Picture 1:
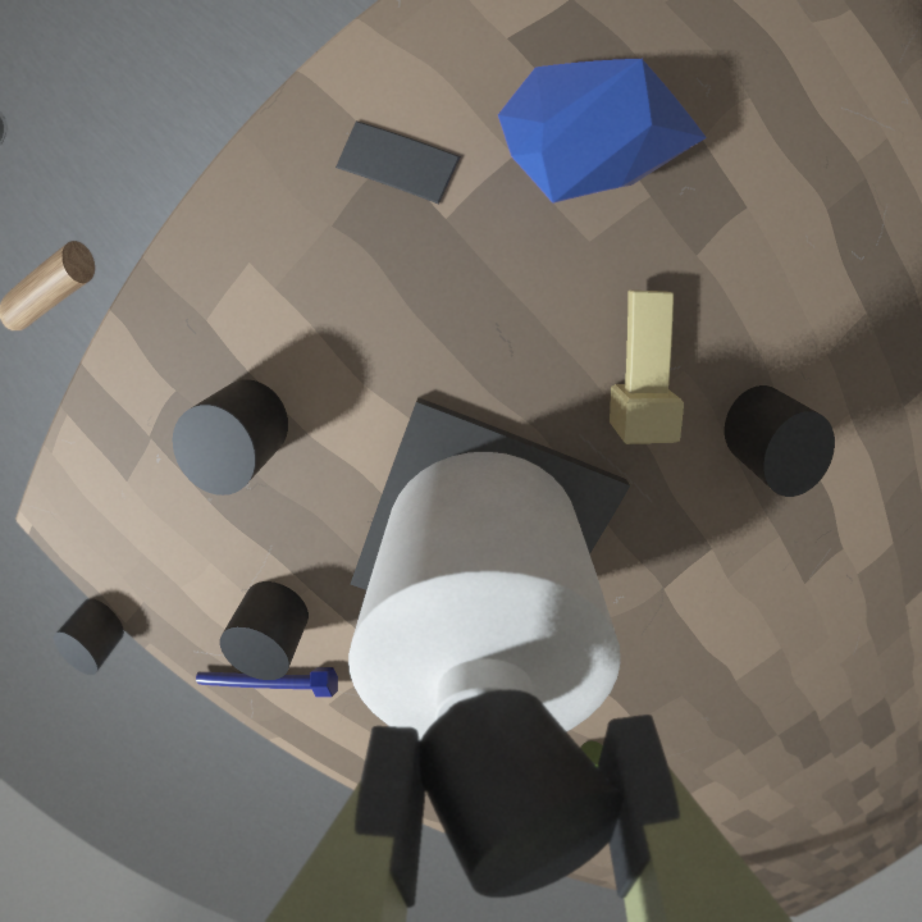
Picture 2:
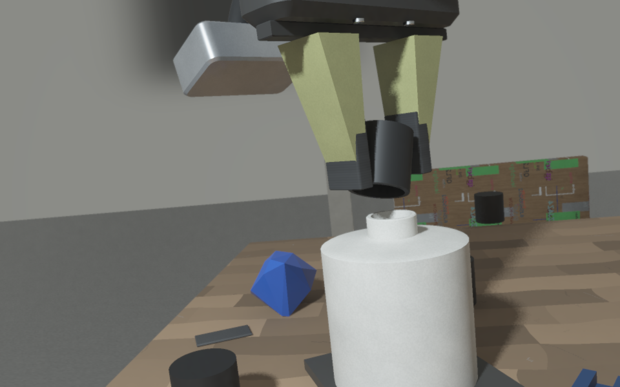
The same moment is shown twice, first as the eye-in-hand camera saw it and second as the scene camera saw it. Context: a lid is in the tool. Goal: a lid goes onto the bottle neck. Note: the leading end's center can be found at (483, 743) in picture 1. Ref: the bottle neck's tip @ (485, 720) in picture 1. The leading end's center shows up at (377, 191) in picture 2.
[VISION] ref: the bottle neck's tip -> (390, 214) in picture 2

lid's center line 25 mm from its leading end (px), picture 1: (542, 834)
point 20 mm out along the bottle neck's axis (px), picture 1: (485, 796)
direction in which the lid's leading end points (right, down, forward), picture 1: [-0.36, -0.22, 0.90]
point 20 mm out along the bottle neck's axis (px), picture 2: (387, 170)
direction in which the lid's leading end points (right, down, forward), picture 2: [-0.10, 0.97, -0.23]
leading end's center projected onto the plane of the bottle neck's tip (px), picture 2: (379, 213)
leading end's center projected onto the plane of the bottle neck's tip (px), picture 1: (483, 703)
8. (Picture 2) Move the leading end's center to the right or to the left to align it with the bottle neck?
right
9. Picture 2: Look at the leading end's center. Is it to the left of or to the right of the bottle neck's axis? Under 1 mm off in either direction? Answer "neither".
left
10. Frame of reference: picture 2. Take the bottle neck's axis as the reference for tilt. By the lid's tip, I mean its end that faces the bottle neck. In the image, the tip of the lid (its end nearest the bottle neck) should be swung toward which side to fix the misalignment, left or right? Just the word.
right
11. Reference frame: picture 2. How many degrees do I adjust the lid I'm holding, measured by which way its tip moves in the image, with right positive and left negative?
9°
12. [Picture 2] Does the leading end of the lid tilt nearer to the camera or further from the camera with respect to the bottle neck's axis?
nearer
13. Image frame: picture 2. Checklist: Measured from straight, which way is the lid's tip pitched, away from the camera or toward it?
The tip is pitched 23° toward the camera.
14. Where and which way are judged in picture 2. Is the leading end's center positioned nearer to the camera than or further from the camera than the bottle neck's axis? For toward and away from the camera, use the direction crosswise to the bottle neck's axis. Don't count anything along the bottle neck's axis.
further
